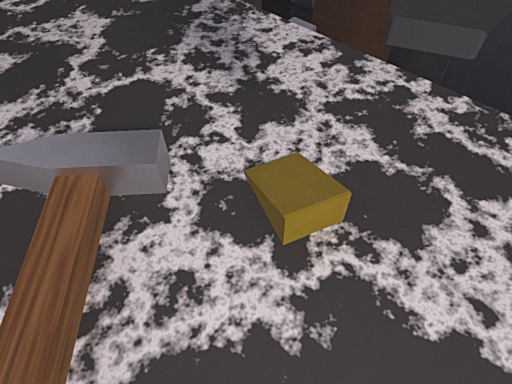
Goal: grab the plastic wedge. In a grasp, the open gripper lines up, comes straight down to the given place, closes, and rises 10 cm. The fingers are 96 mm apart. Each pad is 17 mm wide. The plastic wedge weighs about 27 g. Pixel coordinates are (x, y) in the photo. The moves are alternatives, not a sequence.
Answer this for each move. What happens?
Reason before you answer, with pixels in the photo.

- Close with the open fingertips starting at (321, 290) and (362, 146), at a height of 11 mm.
Way in: clear.
The fingers overlap it by 14 mm from their tips.
They meet a corner or a slope.
That's too steep for friction to hold.
Answer: It slips out as the fingers close.

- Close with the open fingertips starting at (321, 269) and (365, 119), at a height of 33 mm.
Way in: clear.
Between the pads: nothing. They close 7 mm short of it.
Answer: The fingers miss it, and close on air.
